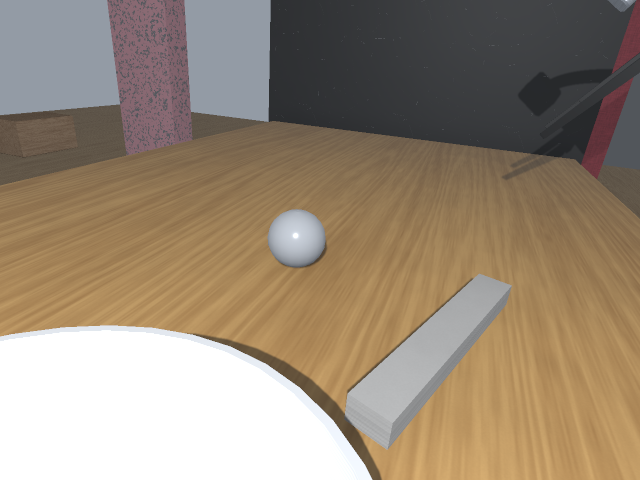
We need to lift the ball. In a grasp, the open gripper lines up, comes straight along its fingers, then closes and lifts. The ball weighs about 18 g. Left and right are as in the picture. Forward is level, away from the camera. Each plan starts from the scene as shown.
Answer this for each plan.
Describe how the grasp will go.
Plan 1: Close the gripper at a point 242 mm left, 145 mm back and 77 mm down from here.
It's held firmly, and lifts cleanly.
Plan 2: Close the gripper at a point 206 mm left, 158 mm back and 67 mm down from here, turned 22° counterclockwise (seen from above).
The fingers miss it, and close on air.
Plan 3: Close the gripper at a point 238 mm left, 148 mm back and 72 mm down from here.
It's held firmly, and lifts cleanly.
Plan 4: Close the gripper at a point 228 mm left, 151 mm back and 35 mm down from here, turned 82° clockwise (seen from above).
The fingers miss it, and close on air.
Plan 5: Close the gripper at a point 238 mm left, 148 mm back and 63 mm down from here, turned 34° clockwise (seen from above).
It's held firmly, and lifts cleanly.
